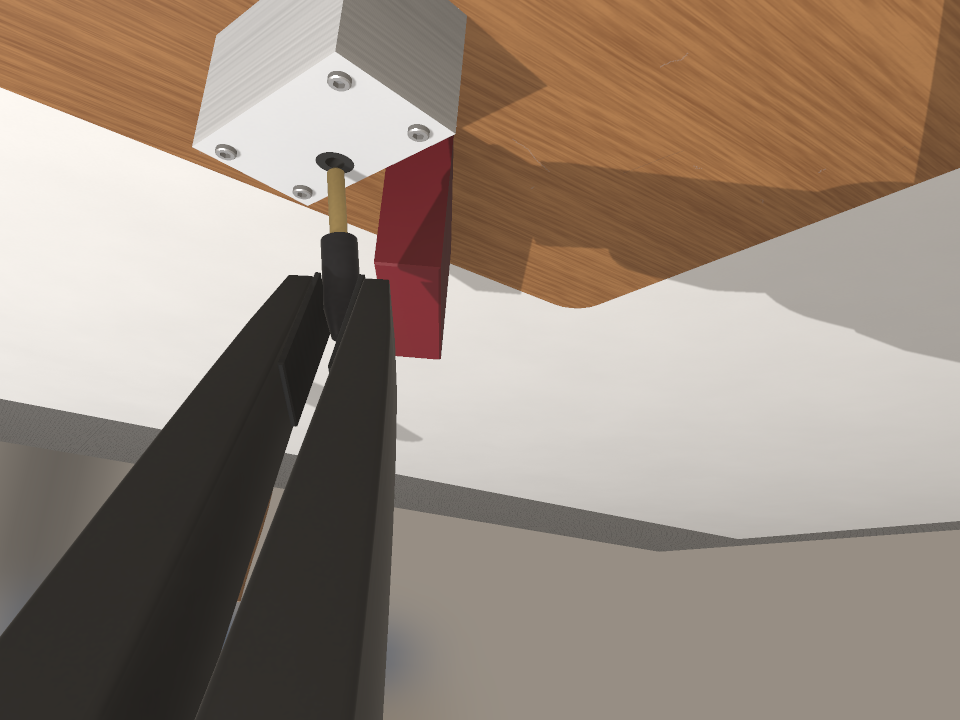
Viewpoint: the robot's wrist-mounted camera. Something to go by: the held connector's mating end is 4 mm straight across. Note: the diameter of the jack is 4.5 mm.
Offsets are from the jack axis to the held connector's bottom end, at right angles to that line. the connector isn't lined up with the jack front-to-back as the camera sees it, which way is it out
back, away from the camera
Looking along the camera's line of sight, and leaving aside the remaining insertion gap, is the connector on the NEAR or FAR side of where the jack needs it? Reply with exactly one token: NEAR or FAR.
FAR
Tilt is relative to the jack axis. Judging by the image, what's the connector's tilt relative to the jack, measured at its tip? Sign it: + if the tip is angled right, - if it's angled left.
-10°
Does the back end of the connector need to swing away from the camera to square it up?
Yes
